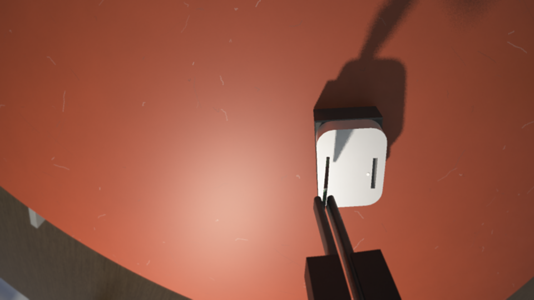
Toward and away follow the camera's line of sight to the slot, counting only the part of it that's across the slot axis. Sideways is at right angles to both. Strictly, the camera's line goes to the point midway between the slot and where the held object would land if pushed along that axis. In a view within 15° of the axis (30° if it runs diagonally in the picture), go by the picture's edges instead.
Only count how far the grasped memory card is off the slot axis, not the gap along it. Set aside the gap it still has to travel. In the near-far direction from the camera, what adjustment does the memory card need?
Move it farther from the camera.
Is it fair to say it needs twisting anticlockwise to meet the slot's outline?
Yes
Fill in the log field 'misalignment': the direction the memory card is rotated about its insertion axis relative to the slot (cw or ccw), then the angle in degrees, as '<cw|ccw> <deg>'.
cw 5.5
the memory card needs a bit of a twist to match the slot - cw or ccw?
ccw
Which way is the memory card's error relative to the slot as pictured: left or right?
Left
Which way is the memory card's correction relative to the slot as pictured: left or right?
Right
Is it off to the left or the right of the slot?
left
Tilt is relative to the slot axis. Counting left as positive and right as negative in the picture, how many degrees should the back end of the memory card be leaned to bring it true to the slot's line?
-6.1°
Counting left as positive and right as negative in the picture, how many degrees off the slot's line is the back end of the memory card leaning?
6.1°
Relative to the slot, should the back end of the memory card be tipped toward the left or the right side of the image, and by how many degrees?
Toward the right side, 6.1 degrees
